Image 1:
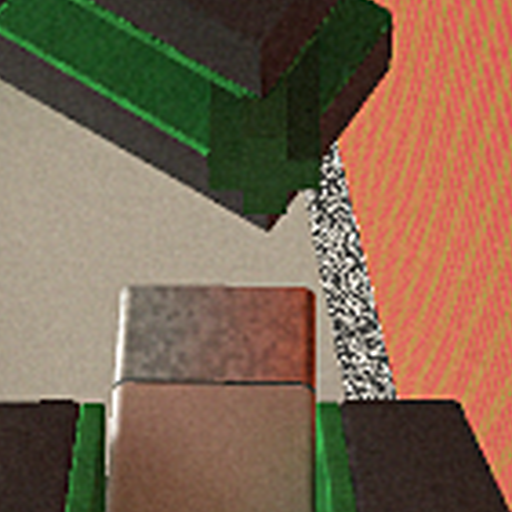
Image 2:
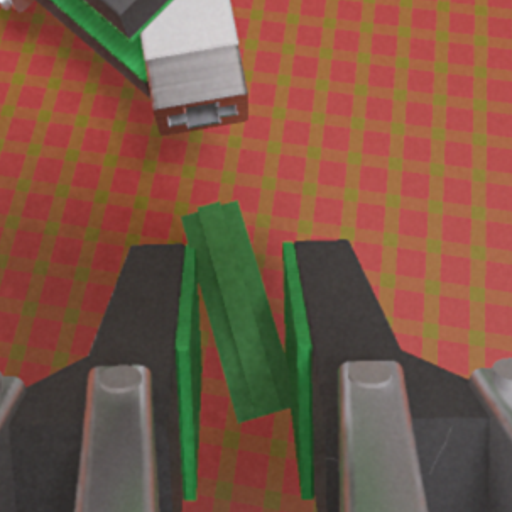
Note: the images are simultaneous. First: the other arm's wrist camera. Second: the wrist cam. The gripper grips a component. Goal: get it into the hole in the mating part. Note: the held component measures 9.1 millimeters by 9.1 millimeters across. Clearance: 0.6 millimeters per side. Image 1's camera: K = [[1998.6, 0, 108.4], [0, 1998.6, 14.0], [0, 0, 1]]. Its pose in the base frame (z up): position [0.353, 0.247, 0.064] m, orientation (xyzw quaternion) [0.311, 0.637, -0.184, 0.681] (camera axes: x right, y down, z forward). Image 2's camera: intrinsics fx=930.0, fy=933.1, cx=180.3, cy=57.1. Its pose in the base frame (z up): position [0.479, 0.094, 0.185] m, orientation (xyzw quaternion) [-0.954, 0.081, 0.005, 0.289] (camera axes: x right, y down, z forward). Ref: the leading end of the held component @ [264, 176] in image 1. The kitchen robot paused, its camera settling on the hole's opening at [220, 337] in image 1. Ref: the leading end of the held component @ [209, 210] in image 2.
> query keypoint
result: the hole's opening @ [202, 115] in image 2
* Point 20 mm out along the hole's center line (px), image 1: [228, 129]
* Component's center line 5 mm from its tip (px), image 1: [264, 131]
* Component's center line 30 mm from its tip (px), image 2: [268, 413]
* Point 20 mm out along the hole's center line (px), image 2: [225, 243]
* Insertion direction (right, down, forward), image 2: [-0.16, -0.92, 0.36]
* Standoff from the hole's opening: 14.1 mm
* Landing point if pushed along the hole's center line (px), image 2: [194, 123]
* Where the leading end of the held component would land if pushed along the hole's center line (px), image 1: [261, 327]
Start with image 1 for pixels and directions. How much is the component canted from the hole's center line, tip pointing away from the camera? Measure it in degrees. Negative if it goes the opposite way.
-6.3
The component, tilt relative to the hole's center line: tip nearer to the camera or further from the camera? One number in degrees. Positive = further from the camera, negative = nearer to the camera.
-6.3
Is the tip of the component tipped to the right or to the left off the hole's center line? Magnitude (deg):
Right, 0.5°
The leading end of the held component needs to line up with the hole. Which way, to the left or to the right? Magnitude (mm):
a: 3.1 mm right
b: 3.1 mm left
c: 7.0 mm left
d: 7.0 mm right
b
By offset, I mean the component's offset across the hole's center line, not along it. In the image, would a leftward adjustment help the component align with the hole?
Yes
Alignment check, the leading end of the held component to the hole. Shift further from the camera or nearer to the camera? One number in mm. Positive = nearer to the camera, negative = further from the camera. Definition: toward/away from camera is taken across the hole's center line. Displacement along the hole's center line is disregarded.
-1.6
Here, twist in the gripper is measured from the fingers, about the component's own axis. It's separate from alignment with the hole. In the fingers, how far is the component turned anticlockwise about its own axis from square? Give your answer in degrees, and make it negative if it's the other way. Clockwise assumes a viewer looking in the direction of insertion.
0.1
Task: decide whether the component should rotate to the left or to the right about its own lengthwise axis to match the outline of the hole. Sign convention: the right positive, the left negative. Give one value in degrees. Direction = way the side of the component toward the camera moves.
0.0
